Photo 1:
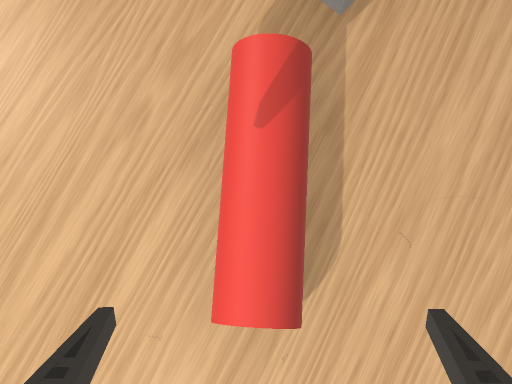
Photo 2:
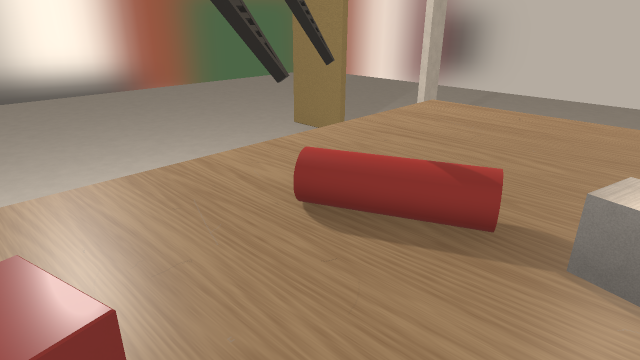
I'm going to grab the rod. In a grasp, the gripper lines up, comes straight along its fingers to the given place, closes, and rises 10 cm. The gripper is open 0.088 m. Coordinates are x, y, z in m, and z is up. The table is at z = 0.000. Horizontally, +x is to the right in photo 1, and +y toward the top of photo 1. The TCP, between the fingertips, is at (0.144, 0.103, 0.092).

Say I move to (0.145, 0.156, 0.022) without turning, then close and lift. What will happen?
It's held firmly, and lifts cleanly.

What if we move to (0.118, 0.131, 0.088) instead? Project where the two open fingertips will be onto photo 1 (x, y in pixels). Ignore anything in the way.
(41, 220) and (328, 220)

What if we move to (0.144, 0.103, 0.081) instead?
(126, 314) and (414, 316)
